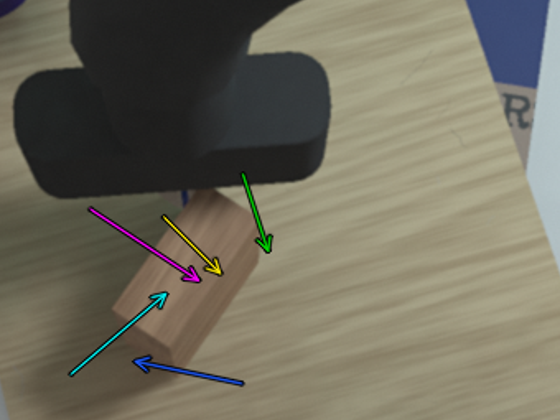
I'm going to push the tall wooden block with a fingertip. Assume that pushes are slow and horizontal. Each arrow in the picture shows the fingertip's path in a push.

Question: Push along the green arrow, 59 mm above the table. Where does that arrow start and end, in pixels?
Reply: From [242, 173] to [267, 250]

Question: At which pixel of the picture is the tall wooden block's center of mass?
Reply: [189, 284]

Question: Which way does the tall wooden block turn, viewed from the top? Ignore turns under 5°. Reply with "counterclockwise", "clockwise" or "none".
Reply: clockwise
